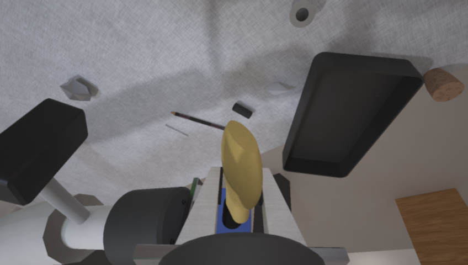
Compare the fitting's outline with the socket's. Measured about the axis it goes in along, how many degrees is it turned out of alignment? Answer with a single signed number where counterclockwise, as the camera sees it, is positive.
+28 degrees
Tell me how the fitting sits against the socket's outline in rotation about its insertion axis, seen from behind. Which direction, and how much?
Counterclockwise, 28 degrees
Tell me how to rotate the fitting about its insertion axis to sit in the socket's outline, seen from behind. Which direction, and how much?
Clockwise, 28 degrees
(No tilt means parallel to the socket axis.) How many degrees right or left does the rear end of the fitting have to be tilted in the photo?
7° left.
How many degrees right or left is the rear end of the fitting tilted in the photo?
7° right.
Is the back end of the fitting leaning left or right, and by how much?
Right, 7°
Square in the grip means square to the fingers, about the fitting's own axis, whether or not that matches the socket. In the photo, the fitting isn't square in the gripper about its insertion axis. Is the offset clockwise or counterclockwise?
Counterclockwise
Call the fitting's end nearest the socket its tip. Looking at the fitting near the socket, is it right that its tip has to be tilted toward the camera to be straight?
No
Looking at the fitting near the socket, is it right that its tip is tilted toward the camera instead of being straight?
Yes
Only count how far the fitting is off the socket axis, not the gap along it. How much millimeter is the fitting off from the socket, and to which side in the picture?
3.1 mm to the right
